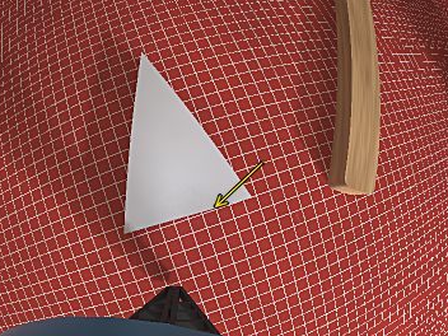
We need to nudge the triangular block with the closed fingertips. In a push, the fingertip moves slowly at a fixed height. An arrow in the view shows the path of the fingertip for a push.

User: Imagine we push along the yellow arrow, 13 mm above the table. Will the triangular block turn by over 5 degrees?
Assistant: Yes.
